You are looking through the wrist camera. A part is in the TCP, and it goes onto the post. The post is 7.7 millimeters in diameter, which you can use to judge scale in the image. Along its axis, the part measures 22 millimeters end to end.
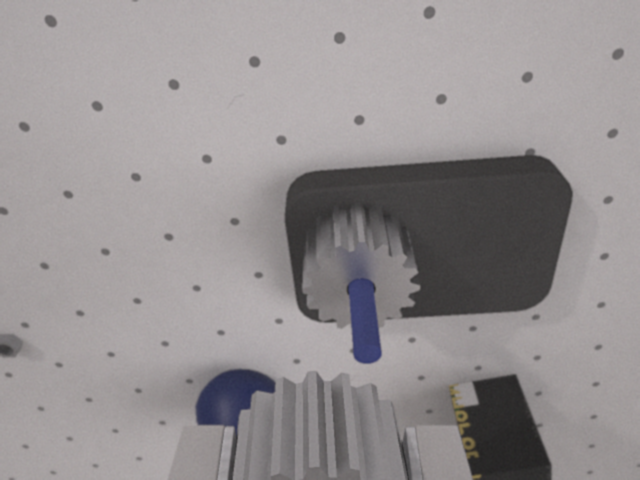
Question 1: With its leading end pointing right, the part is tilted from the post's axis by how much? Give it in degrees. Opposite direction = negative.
-2
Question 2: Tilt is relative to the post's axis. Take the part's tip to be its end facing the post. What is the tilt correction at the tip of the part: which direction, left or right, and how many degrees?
Right, 2°
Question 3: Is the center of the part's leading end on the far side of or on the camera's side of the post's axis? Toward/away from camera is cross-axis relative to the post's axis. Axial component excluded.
Camera's side
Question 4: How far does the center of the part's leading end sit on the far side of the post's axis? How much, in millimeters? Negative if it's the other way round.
-3.1
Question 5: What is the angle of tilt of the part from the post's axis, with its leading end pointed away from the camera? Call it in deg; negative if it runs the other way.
4
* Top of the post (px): (367, 354)
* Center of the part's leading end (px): (318, 428)
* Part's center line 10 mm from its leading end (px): (319, 467)
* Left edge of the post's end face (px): (353, 355)
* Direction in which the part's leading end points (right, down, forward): [-0.03, -0.52, 0.85]
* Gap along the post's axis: 23.8 mm
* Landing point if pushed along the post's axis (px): (318, 348)
